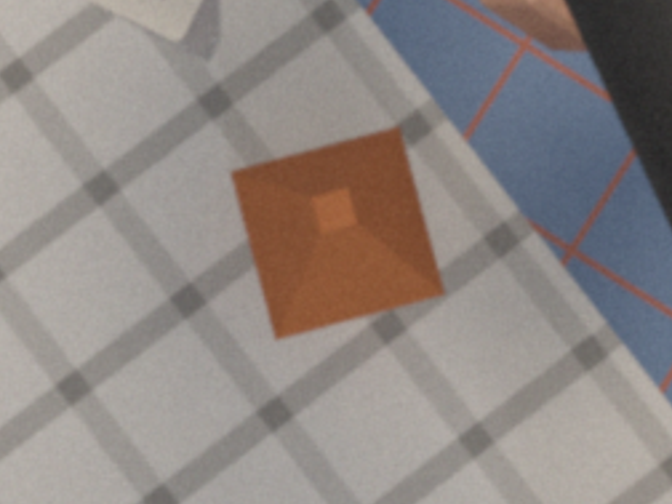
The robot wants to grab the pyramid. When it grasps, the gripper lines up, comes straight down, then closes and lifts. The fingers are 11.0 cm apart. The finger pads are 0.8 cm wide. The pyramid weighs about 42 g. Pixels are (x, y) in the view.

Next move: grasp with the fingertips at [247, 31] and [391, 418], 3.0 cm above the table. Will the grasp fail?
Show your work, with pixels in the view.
Way in: clear.
The fingers overlap it by 1.8 cm from their tips.
Width at the pads: 2.4 cm
Once gripped, the pads press on it about 25° from head-on.
Weight: about 42 g
Center of mass: [336, 226], 0.5 cm horizontally from the middle of where it's gripped
The pads can hold that.
Answer: No.
